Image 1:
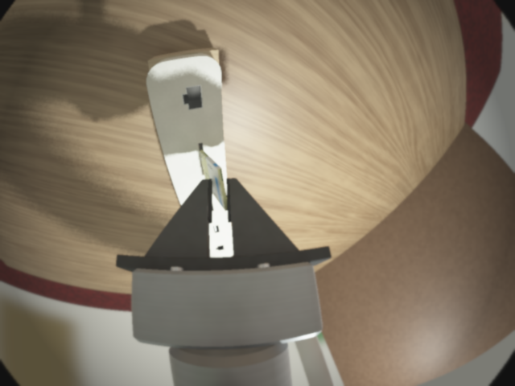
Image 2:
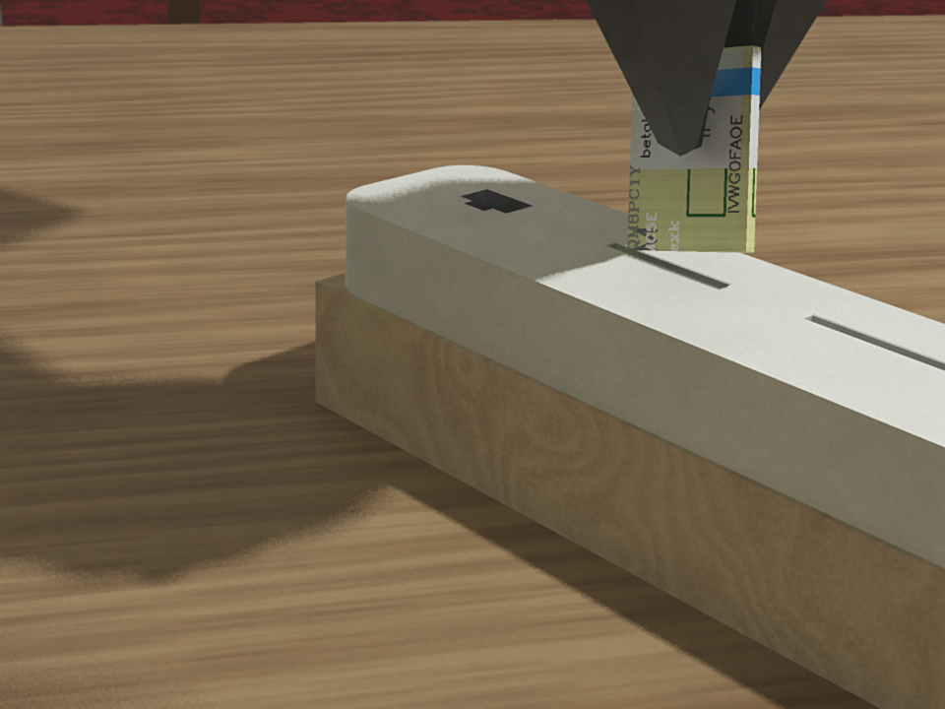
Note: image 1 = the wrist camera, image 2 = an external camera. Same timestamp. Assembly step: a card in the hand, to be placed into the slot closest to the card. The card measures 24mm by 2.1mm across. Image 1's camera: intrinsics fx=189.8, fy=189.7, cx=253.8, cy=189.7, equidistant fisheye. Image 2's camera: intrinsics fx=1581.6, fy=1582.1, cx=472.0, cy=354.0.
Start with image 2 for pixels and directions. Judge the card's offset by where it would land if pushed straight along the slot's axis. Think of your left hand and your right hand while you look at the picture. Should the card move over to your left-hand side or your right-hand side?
It should move over to the left-hand side.
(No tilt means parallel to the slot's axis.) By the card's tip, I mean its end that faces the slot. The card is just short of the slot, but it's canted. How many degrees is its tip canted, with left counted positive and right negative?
-4°
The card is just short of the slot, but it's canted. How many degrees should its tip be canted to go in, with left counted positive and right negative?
+4°
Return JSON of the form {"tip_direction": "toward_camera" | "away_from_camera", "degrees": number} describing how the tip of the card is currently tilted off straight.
{"tip_direction": "toward_camera", "degrees": 20}
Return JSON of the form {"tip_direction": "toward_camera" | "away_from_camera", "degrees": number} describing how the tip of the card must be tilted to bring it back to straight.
{"tip_direction": "away_from_camera", "degrees": 20}
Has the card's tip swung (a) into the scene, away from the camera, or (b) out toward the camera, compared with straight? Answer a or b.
b
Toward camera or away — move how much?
2.5 mm away from the camera.
